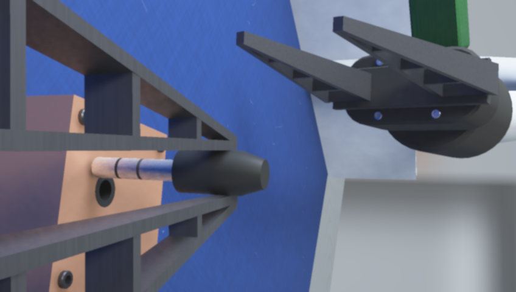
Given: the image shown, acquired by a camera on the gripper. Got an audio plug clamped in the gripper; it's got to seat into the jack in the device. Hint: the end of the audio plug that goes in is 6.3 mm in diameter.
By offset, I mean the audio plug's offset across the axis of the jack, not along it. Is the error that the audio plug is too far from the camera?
No
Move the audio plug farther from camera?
Yes
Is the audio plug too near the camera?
Yes
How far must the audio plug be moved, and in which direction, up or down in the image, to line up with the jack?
7 mm down
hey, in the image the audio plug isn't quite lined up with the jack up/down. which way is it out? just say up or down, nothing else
up
